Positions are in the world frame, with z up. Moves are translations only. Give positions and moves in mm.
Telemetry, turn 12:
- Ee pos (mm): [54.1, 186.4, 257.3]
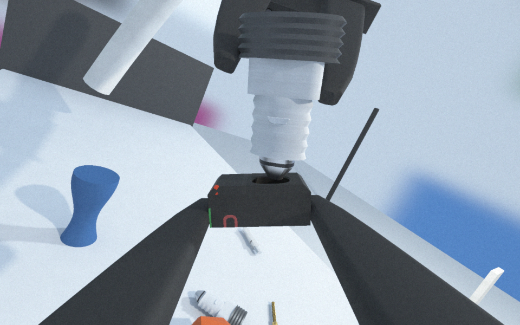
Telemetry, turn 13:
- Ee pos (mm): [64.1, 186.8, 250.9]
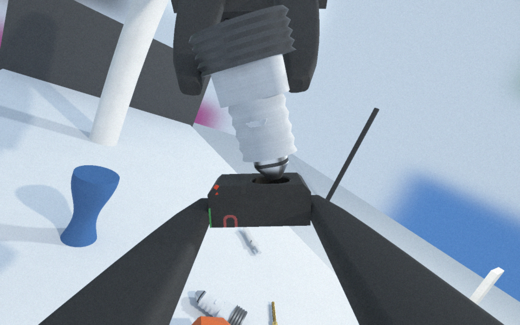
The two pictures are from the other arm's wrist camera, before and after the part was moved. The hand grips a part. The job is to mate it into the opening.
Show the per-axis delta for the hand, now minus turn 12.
[10.0, 0.4, -6.4]
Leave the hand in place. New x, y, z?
[64.1, 186.8, 250.9]
